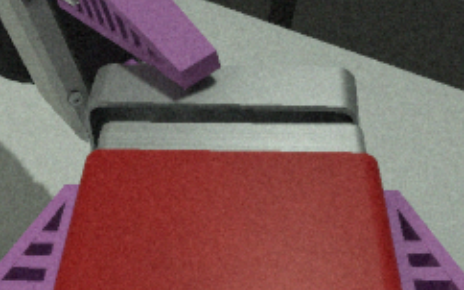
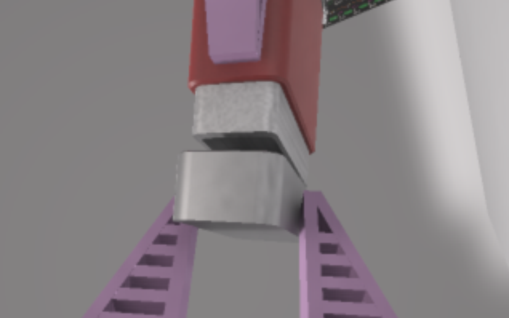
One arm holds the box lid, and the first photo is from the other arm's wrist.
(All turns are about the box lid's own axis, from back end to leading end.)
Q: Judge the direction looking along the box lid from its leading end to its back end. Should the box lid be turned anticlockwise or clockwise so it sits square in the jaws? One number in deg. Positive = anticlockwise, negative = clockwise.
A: 13
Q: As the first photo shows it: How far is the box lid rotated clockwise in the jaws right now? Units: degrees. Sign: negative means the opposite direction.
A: 13
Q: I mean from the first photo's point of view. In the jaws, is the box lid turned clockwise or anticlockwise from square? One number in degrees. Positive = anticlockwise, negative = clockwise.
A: -13
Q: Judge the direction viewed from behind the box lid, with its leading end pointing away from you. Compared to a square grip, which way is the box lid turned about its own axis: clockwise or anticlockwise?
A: anticlockwise
